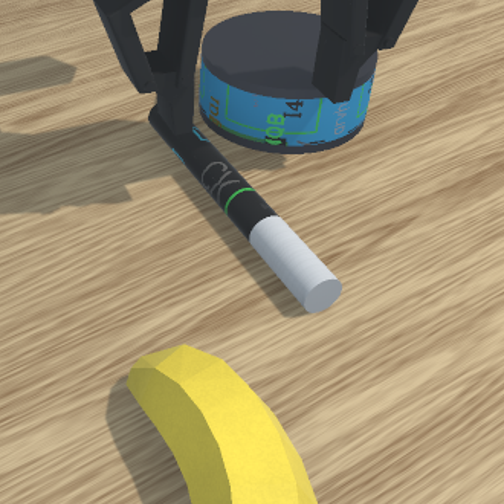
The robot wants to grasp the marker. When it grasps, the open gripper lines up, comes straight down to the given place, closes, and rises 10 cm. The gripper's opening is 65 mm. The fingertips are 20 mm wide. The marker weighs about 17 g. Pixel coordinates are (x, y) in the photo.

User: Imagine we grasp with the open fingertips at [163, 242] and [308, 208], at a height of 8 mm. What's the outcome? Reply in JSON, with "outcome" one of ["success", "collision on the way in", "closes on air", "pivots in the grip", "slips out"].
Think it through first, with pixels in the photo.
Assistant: Way in: clear.
The fingers overlap it by 8 mm from their tips.
Width at the pads: 15 mm
Once gripped, the pads press on it head-on.
Weight: about 17 g
Center of mass: [231, 192], 24 mm horizontally from the middle of where it's gripped
The pads can hold that.
Answer: {"outcome": "success"}
